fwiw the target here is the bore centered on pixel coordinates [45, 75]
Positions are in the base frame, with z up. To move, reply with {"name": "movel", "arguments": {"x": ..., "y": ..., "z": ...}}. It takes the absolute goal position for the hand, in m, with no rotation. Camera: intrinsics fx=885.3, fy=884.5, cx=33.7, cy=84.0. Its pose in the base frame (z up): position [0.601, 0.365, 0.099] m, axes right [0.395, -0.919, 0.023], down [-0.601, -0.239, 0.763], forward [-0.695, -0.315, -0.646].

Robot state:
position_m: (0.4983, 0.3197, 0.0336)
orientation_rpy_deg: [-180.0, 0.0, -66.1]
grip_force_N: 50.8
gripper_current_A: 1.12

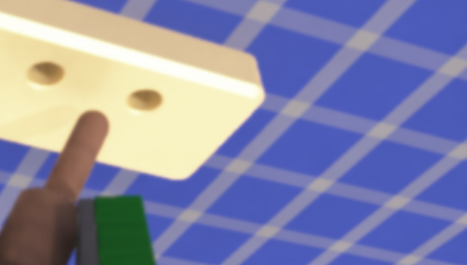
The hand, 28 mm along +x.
{"name": "movel", "arguments": {"x": 0.5263, "y": 0.3197, "z": 0.0336}}
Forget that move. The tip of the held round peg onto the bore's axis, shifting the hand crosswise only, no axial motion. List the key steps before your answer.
Now at (0.4983, 0.3197, 0.0336)
Move by (0.0026, 0.0104, 0.0000)
x: 0.4983 + 0.0026 = 0.5009
y: 0.3197 + 0.0104 = 0.3301
z: 0.0336 + 0.0000 = 0.0336
Answer: {"name": "movel", "arguments": {"x": 0.5009, "y": 0.3301, "z": 0.0336}}
